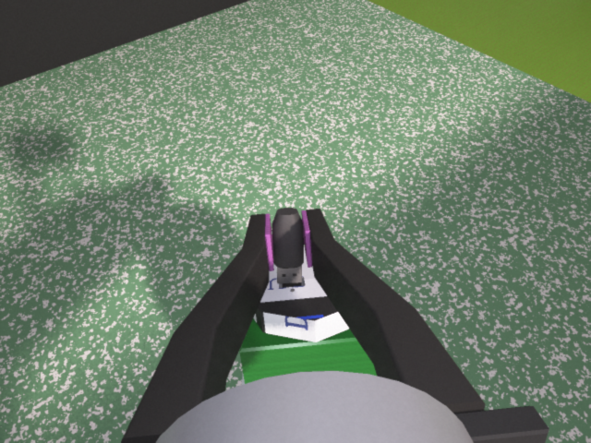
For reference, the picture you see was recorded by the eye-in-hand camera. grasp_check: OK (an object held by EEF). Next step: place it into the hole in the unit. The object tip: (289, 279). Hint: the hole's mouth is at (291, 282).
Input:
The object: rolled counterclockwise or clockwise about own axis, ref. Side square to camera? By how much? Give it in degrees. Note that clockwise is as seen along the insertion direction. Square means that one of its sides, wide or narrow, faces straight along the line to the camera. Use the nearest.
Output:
Counterclockwise, 2°
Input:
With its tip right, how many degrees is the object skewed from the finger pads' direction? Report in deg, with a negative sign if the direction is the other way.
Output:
-3
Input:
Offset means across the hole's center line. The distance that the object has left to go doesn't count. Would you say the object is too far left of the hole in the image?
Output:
Yes
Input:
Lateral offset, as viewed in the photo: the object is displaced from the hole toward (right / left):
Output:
Left
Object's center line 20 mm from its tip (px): (288, 240)
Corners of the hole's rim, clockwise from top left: (278, 279), (303, 276), (305, 285), (278, 288)
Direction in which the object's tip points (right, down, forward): [0.02, 0.91, 0.42]
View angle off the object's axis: 57°
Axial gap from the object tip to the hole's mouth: 1.6 mm
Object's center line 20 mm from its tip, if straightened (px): (286, 240)
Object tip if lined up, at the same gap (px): (291, 279)
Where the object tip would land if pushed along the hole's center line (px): (289, 282)
